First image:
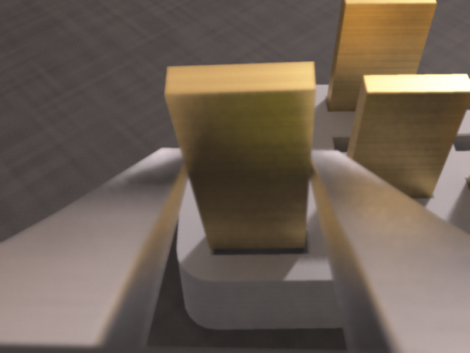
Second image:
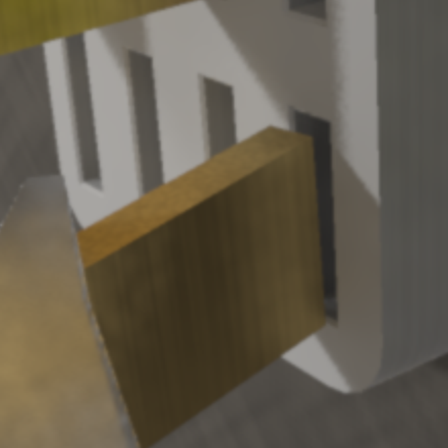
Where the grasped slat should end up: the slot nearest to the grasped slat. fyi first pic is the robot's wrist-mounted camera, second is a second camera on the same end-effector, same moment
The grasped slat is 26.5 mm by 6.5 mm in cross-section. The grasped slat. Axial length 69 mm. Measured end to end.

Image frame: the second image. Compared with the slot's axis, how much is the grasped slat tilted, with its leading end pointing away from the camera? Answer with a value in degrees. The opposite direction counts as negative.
7
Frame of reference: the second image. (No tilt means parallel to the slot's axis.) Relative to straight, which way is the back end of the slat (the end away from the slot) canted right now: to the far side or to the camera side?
Camera side
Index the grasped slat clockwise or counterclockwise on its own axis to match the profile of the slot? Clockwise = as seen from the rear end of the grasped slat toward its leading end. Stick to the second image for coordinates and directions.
Counterclockwise
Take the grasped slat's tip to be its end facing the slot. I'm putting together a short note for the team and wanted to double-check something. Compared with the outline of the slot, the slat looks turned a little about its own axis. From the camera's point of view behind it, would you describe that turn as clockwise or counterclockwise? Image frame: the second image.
Clockwise
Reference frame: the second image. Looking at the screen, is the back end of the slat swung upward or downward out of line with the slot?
downward
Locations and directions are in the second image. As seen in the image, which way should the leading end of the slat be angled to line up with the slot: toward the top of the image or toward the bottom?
bottom
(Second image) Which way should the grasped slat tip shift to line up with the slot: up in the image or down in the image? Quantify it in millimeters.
Up, 0.3 mm
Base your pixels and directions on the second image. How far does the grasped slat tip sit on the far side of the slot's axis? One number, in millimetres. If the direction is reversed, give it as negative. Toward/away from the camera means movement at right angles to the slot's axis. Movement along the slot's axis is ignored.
1.1
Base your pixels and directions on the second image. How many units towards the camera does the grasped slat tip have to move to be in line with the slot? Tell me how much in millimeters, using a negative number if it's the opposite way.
1.1
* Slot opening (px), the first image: [259, 243]
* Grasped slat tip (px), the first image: [256, 237]
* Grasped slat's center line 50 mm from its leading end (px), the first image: [246, 138]
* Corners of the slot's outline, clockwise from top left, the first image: [212, 233], [306, 232], [308, 252], [212, 254]
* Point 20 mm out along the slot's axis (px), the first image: [261, 199]
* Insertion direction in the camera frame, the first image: [0.00, 0.65, 0.76]
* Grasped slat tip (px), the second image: [299, 227]
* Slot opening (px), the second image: [313, 219]
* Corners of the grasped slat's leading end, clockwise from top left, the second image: [271, 124], [313, 136], [326, 324], [287, 308]
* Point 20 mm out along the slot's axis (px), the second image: [179, 269]
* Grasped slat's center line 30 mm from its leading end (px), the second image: [123, 337]
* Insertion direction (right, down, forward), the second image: [0.86, -0.31, 0.40]
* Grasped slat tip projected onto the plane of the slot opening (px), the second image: [309, 223]
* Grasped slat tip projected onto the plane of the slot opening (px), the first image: [256, 240]
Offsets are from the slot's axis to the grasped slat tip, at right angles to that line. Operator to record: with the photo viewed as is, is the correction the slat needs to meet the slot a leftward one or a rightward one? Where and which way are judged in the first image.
Rightward
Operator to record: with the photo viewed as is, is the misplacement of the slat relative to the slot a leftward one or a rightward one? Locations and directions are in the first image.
Leftward
